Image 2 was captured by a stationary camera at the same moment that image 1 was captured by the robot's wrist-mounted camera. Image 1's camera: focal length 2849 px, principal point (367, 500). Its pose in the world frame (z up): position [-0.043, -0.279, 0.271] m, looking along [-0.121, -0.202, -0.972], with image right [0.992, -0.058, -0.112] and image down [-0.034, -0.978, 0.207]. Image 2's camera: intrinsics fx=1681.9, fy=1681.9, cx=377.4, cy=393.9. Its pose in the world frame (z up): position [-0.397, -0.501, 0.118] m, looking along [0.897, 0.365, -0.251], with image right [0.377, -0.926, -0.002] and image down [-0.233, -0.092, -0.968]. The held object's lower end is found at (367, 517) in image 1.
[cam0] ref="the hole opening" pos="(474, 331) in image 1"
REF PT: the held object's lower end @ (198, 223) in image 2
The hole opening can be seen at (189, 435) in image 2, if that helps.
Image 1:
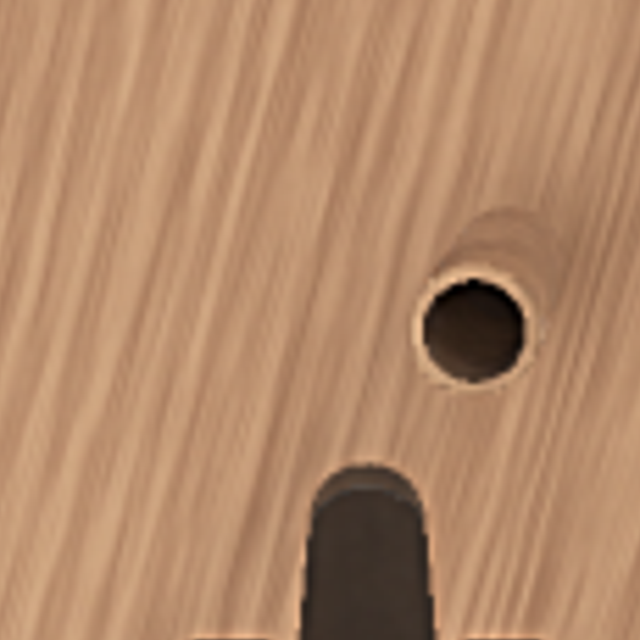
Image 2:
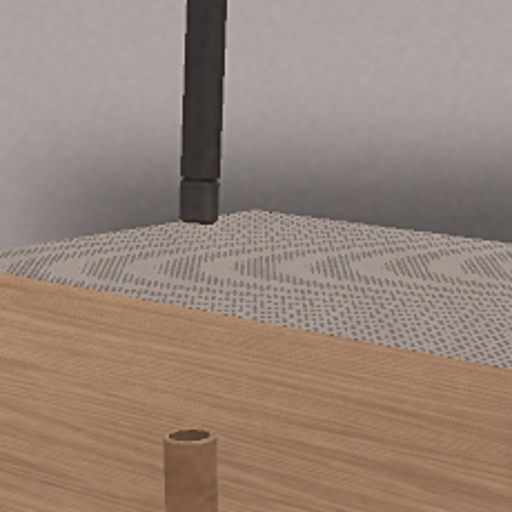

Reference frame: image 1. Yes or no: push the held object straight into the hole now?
No. Swing the held object's back end 6° left, pivoting on its leading end. Shift the held object 4 mm right and 7 mm up in the image. Then push it straight in.
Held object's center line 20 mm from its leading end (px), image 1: (367, 582)
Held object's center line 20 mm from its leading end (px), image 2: (201, 131)
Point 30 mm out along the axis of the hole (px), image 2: (185, 309)
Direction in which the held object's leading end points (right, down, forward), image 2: [-0.06, 0.99, 0.16]
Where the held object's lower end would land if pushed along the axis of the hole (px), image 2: (204, 443)
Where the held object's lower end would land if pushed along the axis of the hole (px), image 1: (428, 401)
